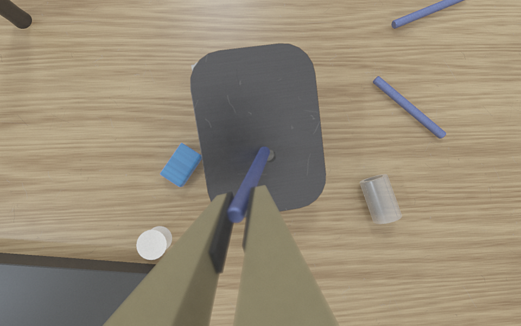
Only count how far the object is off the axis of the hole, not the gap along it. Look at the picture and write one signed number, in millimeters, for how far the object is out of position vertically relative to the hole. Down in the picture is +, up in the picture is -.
-2.8 mm

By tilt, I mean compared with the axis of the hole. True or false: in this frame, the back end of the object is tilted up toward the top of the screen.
False

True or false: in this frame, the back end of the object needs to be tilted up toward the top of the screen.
True

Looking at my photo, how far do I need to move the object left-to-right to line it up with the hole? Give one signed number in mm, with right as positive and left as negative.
+2.9 mm

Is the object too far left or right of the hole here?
left

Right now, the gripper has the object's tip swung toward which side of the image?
Right

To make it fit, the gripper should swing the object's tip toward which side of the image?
Left

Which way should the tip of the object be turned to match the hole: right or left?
Left
